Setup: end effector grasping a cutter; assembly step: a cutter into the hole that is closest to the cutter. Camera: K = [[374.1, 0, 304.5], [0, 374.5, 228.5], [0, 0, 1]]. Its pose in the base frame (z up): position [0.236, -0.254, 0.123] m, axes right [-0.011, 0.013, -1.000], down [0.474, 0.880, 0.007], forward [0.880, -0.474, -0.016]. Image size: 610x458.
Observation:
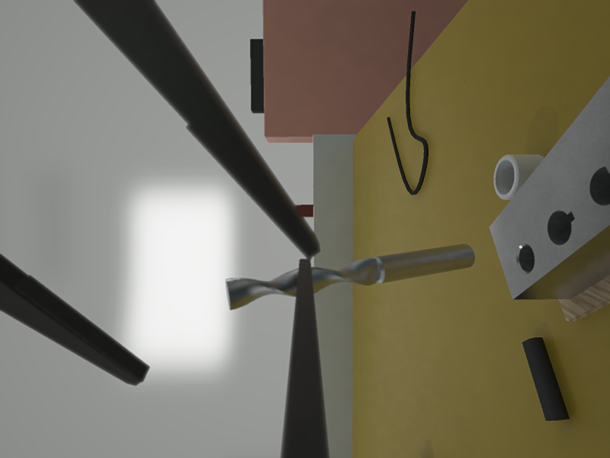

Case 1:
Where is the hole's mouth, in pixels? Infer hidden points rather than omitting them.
(525, 258)

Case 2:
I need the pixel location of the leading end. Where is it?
(467, 255)

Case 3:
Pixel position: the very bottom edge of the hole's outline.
(525, 272)

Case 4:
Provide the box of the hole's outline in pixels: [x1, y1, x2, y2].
[517, 245, 533, 272]

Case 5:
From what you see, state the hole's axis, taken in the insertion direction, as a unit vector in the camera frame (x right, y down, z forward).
[1.00, -0.01, 0.02]

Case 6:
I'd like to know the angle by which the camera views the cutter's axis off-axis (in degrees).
46°

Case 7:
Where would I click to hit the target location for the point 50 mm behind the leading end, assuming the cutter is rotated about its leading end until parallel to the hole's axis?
(357, 256)

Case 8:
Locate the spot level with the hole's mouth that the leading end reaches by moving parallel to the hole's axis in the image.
(531, 255)

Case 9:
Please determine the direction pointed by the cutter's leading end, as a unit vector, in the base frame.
[0.26, -0.25, -0.93]

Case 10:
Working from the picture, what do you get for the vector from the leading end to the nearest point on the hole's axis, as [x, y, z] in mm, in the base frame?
[5.0, -0.4, 0.0]

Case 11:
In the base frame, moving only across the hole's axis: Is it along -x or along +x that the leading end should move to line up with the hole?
+x

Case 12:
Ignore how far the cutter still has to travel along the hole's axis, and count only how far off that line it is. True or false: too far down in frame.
False

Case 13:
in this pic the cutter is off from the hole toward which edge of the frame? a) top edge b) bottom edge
a

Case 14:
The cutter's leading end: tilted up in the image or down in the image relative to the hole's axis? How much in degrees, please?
Up, 7°

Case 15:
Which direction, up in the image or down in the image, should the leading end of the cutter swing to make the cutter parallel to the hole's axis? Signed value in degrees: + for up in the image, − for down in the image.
-7

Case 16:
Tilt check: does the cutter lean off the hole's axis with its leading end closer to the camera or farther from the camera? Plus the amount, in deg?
Farther, 20°

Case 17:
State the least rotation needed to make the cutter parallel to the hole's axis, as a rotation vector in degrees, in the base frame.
[14, 15, 0]

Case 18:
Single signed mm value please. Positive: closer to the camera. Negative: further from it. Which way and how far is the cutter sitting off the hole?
4.8

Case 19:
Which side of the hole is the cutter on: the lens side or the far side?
the lens side
